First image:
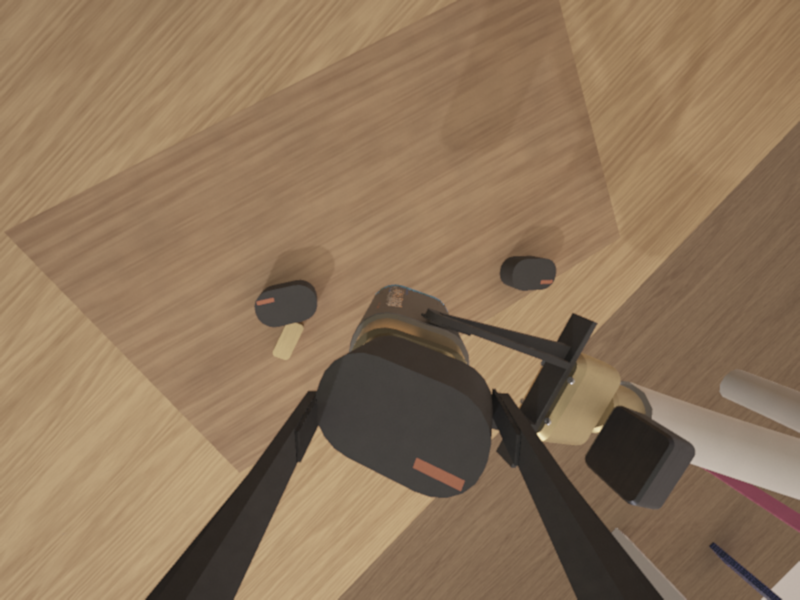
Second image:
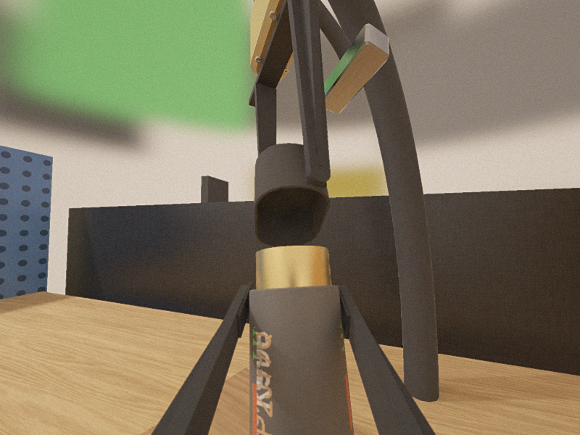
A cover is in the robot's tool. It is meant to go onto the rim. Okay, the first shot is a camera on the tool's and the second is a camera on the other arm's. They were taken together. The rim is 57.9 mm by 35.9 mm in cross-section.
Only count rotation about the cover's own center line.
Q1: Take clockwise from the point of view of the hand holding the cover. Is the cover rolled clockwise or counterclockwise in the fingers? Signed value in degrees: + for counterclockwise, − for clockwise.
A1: -17
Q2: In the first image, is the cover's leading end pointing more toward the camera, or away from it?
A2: away
